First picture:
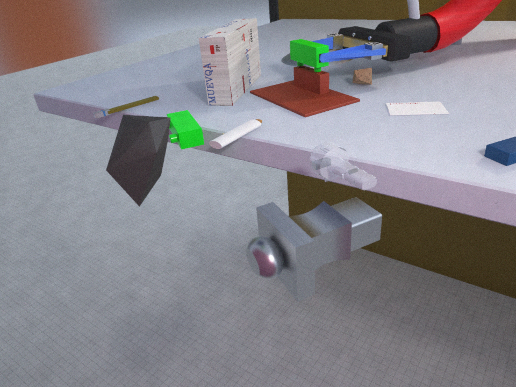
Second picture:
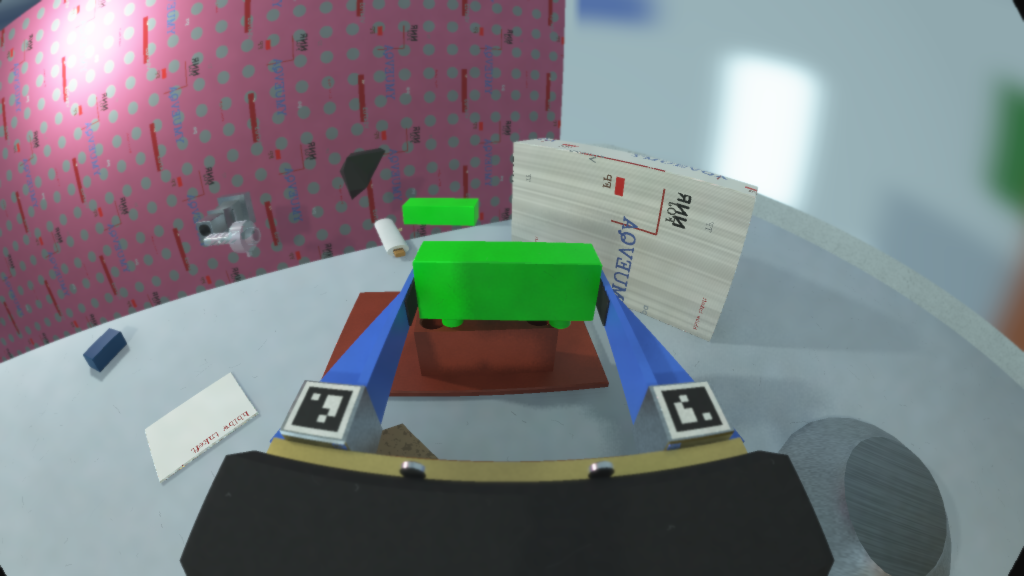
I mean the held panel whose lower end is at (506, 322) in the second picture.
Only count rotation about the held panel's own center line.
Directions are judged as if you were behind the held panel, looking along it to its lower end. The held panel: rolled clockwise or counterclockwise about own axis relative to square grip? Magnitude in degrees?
0°
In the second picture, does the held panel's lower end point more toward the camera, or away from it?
Away
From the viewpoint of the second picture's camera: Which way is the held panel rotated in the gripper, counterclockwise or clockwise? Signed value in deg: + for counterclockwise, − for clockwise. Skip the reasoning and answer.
0
